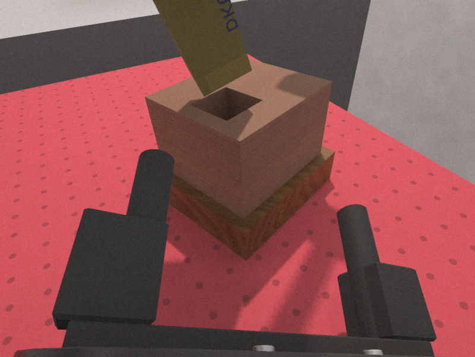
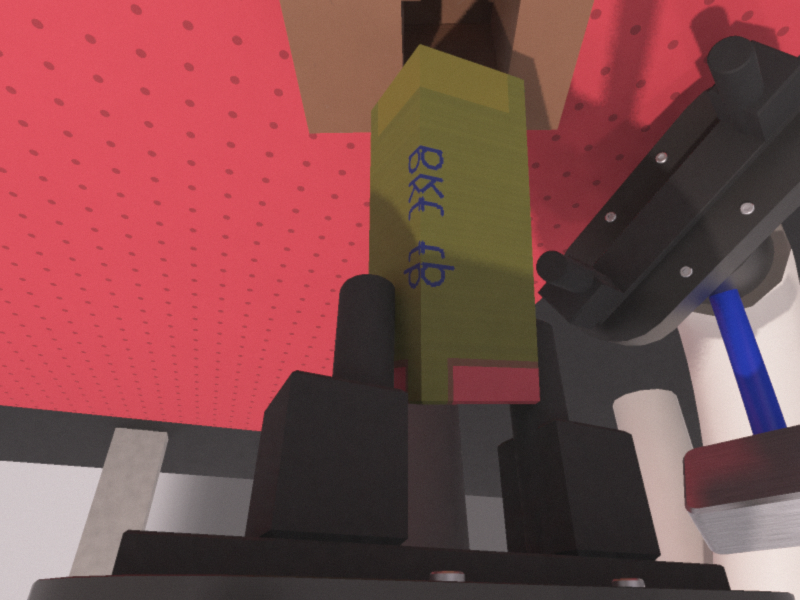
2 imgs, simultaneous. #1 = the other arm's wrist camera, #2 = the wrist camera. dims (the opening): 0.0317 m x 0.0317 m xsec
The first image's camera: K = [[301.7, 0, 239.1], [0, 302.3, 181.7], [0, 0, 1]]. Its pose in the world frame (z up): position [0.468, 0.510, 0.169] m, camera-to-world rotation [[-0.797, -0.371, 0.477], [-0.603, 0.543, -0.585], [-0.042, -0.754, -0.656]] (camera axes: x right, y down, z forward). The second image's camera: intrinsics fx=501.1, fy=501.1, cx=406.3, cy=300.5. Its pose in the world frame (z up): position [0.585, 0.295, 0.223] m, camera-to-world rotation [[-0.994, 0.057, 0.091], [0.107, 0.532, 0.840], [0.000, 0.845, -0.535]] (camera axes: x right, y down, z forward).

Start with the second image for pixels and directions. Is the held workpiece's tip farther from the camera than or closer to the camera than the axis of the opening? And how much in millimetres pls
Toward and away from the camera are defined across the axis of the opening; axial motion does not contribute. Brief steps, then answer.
The second image: tip at (443, 93), opening at (456, 56)
The first image: tip at (219, 71), opening at (226, 102)
Let g be the gap along the axis, d the offset away from the second image's camera, and s the offset to the right in the second image
s ≈ -4.5 mm
In the second image it looks 8.5 mm out along the axis: 0.53 g + 0.85 d + 0.02 s = 8.5
In the first image it looks 17.8 mm out along the axis: 0.9 g - 0.34 d - 0.28 s = 17.8
Solving: g = 18.0 mm, d = -1.1 mm
So: Closer, 1.1 mm
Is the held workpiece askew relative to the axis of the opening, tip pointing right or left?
Right
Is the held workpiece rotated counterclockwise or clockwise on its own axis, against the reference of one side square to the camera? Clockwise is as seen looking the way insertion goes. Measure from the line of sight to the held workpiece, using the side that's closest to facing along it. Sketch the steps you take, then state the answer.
Across its tip, its midline runs from (395, 79) to (487, 106)
Square to the camera, that would run from (390, 96) to (497, 91)
So it's rolled about 30° clockwise
So: Clockwise
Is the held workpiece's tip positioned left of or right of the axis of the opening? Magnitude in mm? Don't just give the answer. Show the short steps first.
Tip at (443, 93), opening at (456, 56)
Gap along the axis ≈ 18.0 mm
Pushed straight in, it lands at (441, 54)
Its miss has a component of 15.6 px left
Scale that way ≈ 3.48 px/mm
Offset = 15.6 / 3.48 = 4.5 mm
So: Left, 4.5 mm
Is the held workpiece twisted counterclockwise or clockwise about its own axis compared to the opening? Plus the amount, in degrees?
Clockwise, 27°
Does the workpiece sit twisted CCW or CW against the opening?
It sits twisted 27° CW.
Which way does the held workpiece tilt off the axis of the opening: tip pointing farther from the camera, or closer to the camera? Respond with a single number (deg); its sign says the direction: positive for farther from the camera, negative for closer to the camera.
-21
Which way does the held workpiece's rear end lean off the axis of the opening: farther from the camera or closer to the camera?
Farther
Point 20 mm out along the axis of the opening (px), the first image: (223, 69)
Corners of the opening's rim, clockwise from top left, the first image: (189, 104), (225, 87), (262, 100), (226, 120)
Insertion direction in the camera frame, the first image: [0.04, 0.75, 0.66]
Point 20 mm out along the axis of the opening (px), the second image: (460, 99)
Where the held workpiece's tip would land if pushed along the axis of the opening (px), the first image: (221, 100)
